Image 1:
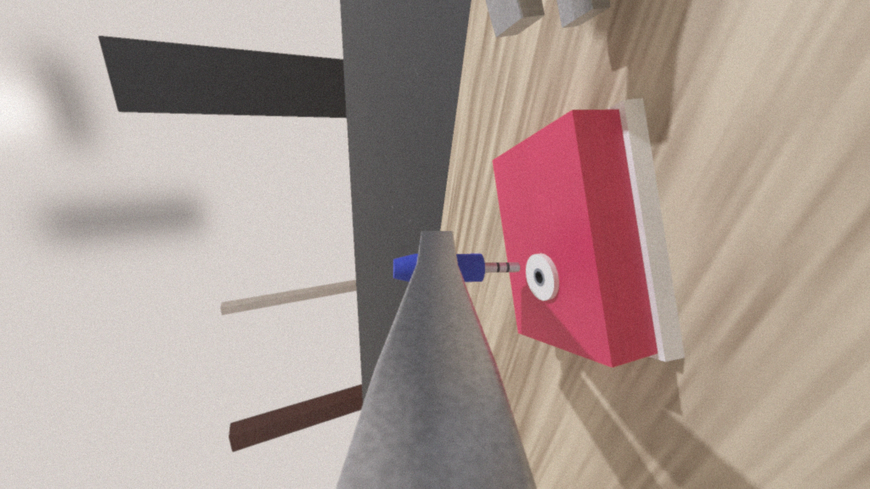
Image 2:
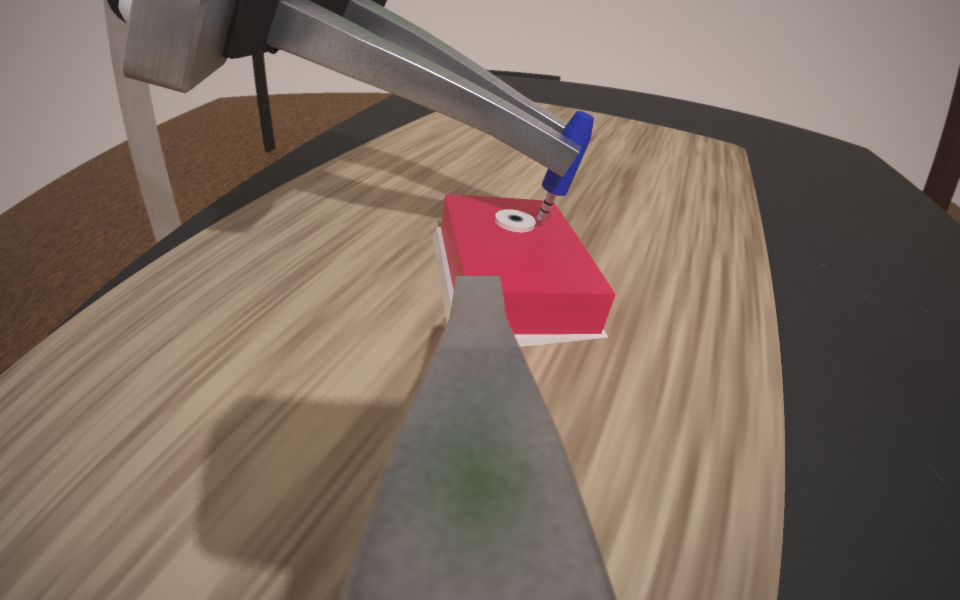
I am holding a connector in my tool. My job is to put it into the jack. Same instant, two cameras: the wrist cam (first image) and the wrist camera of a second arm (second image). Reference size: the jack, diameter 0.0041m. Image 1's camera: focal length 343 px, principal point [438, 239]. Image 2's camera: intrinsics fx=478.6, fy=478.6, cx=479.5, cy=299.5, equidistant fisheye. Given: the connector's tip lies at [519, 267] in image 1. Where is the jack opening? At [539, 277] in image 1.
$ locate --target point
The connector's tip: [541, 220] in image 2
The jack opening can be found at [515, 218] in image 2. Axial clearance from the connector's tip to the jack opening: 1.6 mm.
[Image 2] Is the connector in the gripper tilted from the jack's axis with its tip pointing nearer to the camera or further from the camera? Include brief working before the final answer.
If it were straight, the connector would be seen about 66° from end-on
It's seen about 61° from end-on
Its rear end leans 66 - 61 = 5° nearer to the camera, so its tip points further from the camera
Answer: Further

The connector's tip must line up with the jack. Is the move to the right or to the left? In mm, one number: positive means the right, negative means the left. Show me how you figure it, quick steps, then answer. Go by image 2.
Tip at [541, 220], jack at [515, 218]
Gap along the axis ≈ 1.6 mm
Pushed straight in, it lands at [540, 223]
Its miss has a component of 25.2 px to the right
Scale that way ≈ 2.69 px/mm
Offset = 25.2 / 2.69 = 9.4 mm
Answer: -9.4

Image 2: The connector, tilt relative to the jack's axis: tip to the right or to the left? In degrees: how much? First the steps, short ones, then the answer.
Tip at [541, 220]
30 mm back along its center line: [570, 149]
If it were straight, that would be at [557, 143]
The difference has a component of 14.0 px to the right
At about 2.93 px/mm, that's 14.0 / 2.93 = 4.8 mm
Its rear end leans asin(4.8 / 30) = 9° that way, so its tip points to the left
Answer: Left, 9°

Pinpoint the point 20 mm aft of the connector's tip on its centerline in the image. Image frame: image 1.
[463, 267]

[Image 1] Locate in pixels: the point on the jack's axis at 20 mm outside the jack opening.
[483, 287]

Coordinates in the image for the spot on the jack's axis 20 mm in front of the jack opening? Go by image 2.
[525, 168]

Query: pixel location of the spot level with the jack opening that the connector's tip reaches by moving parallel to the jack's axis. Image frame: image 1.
[523, 266]

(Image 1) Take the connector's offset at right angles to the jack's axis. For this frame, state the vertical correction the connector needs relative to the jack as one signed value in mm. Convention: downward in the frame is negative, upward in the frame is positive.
-4.5 mm

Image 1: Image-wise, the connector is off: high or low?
High

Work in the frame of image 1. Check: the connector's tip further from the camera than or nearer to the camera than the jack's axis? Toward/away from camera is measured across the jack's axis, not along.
Further
